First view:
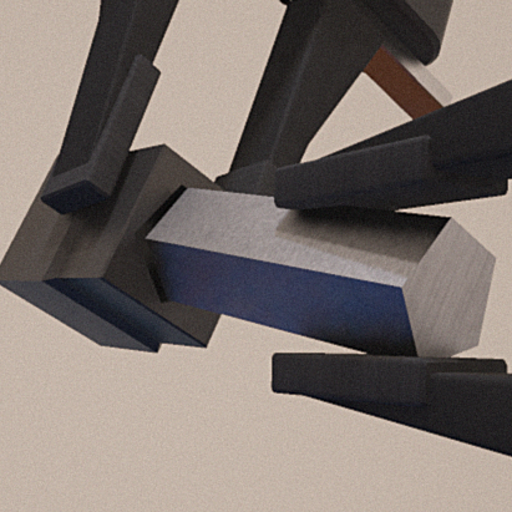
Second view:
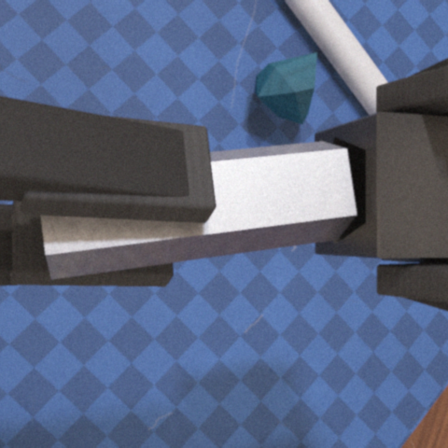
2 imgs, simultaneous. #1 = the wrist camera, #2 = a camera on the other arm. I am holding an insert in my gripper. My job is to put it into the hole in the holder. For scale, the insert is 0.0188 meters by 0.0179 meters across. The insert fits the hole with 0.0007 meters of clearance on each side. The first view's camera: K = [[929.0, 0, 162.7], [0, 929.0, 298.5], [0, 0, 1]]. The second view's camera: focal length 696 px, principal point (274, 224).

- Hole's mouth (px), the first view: (187, 247)
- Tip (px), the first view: (192, 246)
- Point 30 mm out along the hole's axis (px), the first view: (309, 242)
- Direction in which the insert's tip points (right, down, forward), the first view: [-0.60, -0.16, 0.78]
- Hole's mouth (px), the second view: (342, 189)
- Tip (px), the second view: (335, 188)
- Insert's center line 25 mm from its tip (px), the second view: (201, 203)
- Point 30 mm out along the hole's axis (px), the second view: (183, 185)
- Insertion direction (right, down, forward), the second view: [0.93, 0.01, 0.37]
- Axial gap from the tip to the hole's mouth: 2 mm
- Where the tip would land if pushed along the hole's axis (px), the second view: (343, 188)
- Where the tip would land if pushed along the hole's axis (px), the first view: (186, 246)
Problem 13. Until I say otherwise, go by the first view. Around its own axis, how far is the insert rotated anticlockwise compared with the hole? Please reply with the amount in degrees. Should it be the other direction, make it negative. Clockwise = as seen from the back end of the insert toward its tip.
5
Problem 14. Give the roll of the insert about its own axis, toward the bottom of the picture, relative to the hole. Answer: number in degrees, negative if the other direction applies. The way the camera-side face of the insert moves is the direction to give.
5
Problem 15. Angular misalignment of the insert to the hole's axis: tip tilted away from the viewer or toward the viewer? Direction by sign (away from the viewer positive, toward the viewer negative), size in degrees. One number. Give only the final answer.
-3
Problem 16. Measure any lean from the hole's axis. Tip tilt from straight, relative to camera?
3° toward the camera.
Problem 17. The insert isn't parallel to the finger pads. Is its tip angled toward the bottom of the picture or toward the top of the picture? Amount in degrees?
Up, 10 deg
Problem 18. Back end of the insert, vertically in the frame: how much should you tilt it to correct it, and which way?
8°, up
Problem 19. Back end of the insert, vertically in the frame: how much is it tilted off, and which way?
8°, down
